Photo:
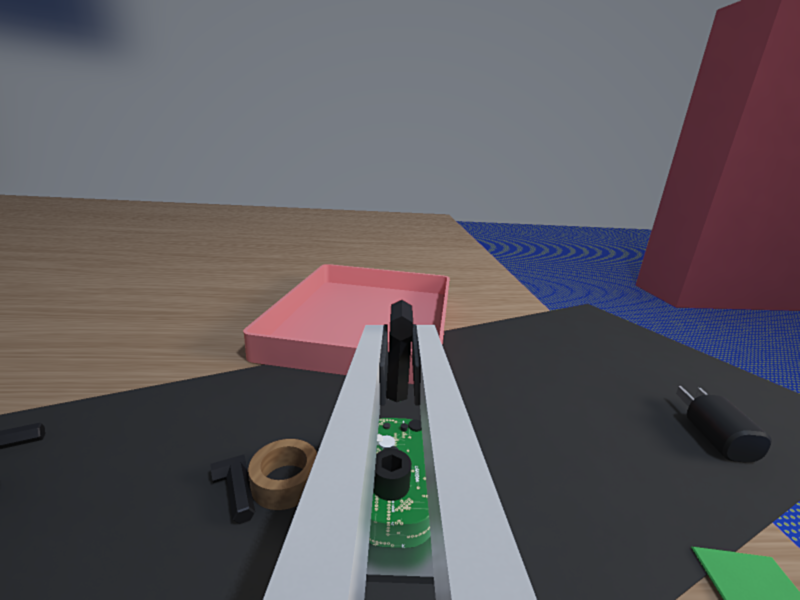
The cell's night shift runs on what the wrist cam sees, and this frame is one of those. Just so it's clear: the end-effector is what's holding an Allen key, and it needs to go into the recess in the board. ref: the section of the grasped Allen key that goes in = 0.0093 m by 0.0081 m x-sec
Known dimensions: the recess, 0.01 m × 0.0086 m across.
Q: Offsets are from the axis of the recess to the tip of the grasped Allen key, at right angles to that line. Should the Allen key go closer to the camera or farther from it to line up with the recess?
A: Farther
